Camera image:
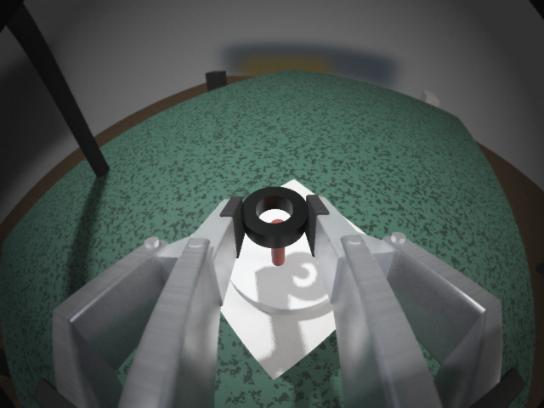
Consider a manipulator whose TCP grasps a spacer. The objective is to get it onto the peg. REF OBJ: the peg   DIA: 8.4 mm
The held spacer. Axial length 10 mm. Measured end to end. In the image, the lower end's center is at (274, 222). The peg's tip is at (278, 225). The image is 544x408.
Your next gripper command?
It's lined up and straight, so slide it straight on.

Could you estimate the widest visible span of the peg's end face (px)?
17

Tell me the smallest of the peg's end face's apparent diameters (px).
13

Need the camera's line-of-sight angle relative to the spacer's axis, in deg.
39.6

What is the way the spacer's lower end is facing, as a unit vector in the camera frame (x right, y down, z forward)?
[0.02, 0.68, 0.73]

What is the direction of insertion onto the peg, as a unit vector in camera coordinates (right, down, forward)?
[0.01, 0.68, 0.73]

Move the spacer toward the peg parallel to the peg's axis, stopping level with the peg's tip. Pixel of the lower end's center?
(274, 224)

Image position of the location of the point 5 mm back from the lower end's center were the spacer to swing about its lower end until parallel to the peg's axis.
(274, 215)

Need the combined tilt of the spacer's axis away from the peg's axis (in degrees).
0.7

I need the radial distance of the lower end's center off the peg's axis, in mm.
1.7
